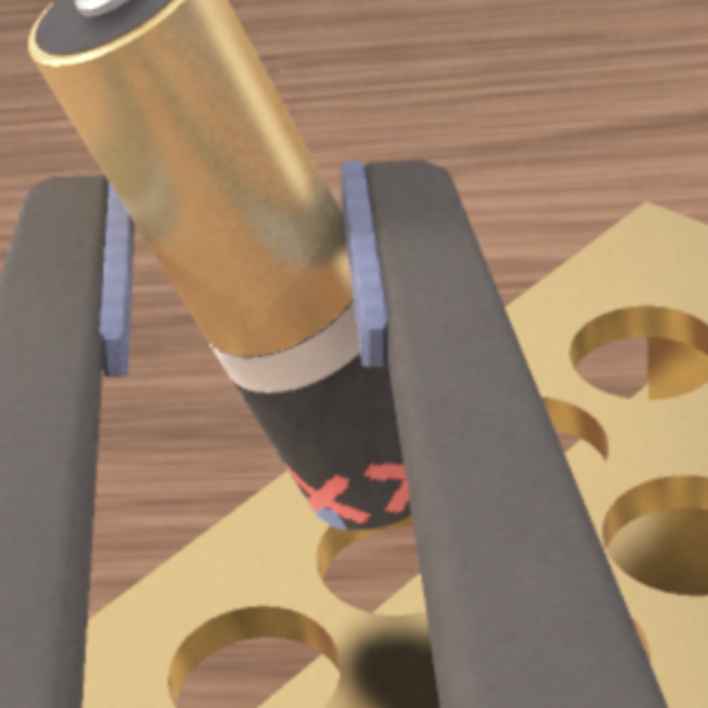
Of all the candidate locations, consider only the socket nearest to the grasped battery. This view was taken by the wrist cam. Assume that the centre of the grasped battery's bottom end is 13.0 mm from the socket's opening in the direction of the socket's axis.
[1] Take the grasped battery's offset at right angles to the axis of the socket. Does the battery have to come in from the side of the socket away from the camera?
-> No
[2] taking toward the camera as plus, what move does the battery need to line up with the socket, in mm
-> -2.9 mm
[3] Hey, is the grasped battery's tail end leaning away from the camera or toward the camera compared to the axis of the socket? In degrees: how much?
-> 0°
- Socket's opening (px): (398, 553)
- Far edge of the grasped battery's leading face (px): (378, 415)
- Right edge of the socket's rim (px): (480, 543)
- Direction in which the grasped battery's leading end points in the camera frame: [0.46, 0.74, 0.49]
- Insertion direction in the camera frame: [0.18, 0.82, 0.55]
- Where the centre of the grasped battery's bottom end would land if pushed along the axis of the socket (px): (400, 576)
